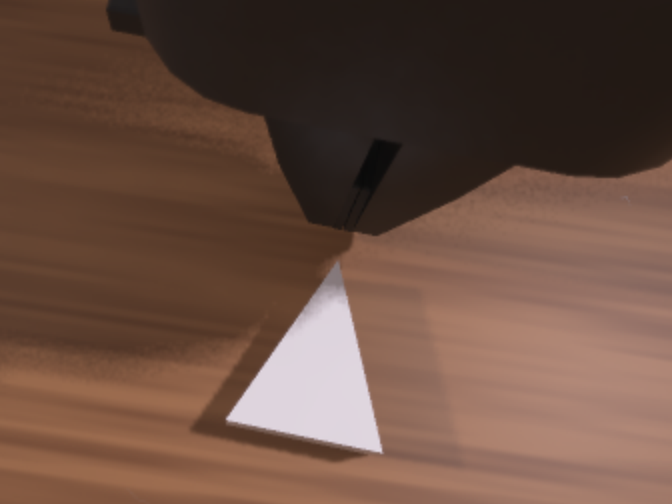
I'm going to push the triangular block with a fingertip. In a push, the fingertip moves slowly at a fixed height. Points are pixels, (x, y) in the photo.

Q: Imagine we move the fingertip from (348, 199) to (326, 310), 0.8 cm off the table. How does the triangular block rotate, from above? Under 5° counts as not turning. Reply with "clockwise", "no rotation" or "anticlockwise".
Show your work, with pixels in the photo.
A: In the photo, it goes mostly down.
The center of mass is at (312, 380).
The push's line passes through the center of mass.
Pushing down, through the center of mass, slides it with almost no turn.
Answer: no rotation
